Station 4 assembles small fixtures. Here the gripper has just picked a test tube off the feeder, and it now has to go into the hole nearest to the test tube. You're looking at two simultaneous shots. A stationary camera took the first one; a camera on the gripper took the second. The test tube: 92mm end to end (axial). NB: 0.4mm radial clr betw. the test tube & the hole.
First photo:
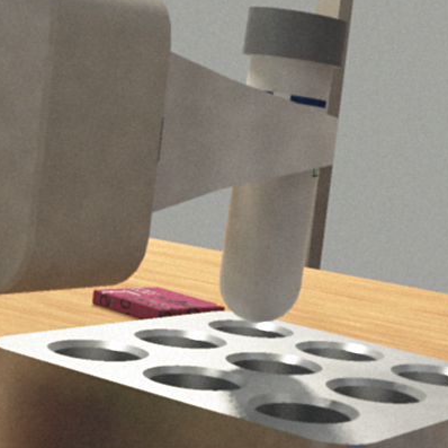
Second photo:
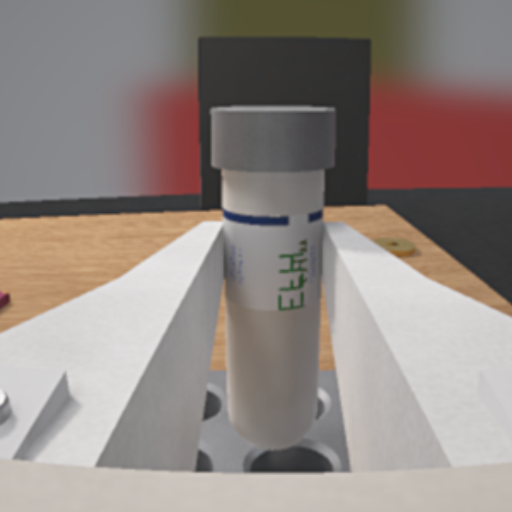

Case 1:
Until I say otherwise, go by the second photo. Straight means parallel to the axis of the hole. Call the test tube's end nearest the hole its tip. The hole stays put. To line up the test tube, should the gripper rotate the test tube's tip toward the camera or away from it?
Rotate the tip 2° away from the camera.

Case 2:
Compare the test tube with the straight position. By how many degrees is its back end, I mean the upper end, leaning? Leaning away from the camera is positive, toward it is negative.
+2°

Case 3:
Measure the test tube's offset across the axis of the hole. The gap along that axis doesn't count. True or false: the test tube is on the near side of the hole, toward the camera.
True

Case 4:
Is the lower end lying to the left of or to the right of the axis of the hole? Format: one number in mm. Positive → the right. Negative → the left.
-6

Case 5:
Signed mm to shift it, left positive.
-6 mm

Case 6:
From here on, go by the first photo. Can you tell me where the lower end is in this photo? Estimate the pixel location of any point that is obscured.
x=254, y=321

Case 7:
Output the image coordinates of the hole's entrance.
x=273, y=363

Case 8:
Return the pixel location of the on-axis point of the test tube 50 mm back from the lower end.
x=278, y=155

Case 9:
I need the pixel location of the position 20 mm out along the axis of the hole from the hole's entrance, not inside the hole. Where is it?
x=281, y=297

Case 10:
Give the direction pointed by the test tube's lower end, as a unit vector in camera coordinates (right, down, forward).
[-0.15, 0.99, 0.04]

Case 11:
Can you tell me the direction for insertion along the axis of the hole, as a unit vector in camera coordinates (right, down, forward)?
[-0.13, 0.99, 0.08]

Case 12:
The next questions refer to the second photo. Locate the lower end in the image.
x=272, y=442

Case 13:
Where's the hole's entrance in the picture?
x=291, y=465

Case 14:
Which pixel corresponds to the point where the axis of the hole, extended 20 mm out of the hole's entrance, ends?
x=293, y=410

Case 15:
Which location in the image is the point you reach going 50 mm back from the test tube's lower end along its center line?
x=273, y=275

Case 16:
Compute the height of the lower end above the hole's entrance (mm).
12 mm

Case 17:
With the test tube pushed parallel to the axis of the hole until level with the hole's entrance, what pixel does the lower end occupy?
x=272, y=474

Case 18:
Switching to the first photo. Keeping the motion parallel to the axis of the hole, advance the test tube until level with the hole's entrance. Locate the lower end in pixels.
x=249, y=360

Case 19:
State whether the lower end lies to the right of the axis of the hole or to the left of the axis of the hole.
Left

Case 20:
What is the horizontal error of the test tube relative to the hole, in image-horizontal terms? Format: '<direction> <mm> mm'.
left 7 mm
